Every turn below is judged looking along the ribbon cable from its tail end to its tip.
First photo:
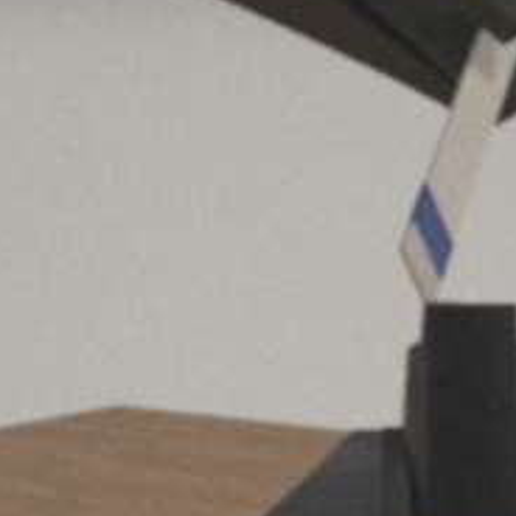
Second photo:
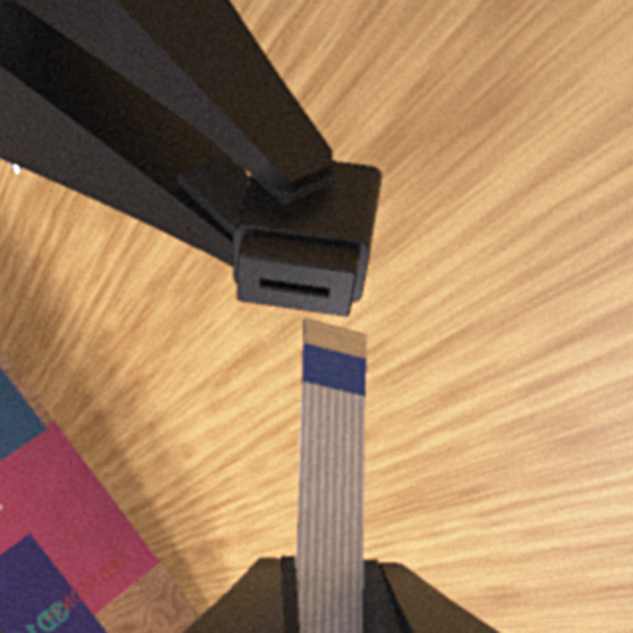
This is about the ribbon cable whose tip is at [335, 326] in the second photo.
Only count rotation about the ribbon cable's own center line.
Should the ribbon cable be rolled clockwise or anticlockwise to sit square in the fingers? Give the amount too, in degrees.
anticlockwise, 23°
